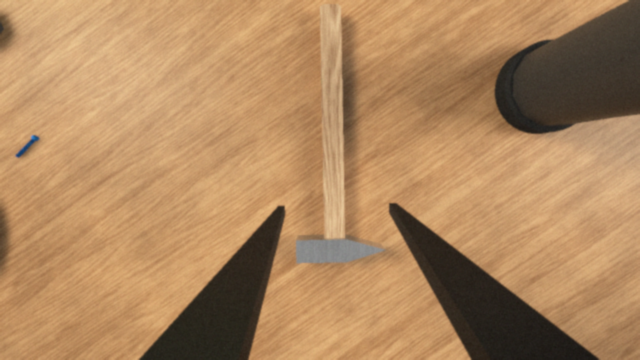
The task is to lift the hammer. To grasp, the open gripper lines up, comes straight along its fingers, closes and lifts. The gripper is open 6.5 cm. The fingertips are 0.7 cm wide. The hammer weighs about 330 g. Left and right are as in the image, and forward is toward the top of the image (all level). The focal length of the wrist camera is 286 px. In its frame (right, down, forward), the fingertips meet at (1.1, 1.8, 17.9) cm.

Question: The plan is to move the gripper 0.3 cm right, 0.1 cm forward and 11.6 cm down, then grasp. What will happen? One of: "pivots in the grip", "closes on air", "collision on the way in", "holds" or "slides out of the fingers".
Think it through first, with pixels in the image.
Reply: Open fingertips: (301, 192) and (364, 190)
Their height above the table: 0.7 cm
Way in: clear.
The fingers overlap it by 1.2 cm from their tips.
Width at the pads: 2.0 cm
Once gripped, the pads press on it head-on.
Weight: about 330 g
Center of mass: (331, 230)
The pads can hold that.
Answer: holds
